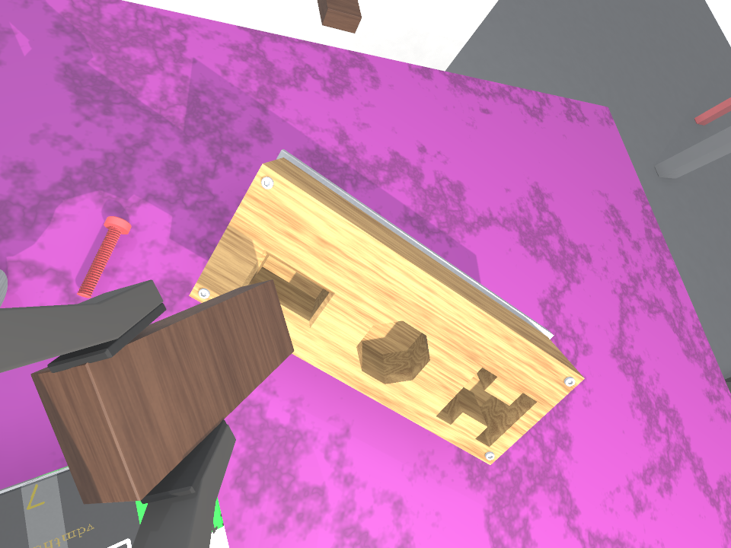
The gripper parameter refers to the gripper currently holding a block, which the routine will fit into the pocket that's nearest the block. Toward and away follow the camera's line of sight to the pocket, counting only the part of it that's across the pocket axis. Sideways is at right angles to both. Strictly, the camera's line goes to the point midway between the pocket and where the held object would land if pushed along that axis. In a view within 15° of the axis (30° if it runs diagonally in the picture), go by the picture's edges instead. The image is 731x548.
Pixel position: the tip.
(267, 318)

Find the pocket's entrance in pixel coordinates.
(288, 290)

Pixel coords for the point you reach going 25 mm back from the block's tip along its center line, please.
(232, 341)

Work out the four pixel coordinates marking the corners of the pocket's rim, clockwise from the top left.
(266, 255), (329, 294), (308, 323), (246, 286)

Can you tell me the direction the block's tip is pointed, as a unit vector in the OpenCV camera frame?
[0.22, -0.20, 0.95]

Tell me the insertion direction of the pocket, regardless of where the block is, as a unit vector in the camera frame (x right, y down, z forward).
[0.01, -0.36, 0.93]

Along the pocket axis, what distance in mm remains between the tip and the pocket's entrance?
24.6 mm

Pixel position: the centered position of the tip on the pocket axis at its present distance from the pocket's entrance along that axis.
(276, 314)

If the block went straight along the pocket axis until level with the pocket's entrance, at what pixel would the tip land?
(280, 294)

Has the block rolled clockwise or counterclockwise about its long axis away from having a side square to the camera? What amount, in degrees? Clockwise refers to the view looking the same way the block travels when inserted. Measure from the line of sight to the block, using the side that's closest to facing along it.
19° clockwise

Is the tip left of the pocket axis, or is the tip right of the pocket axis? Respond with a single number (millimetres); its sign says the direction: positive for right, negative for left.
-2.3

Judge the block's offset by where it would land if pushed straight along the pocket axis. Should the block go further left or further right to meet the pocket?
right

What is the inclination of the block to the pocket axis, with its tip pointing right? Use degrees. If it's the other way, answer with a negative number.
+15

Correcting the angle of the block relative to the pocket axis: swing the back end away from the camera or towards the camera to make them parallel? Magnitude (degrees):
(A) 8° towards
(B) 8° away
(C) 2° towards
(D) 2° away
D

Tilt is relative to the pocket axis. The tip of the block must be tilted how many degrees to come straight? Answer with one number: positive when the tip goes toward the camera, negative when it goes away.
+2°

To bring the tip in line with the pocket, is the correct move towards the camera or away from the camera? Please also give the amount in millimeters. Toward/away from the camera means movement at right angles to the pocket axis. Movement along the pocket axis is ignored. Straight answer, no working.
3.3 mm towards

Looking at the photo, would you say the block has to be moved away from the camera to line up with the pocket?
No

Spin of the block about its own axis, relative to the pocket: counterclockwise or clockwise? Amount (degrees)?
40° clockwise

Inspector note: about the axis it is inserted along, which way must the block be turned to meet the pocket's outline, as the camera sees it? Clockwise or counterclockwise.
counterclockwise
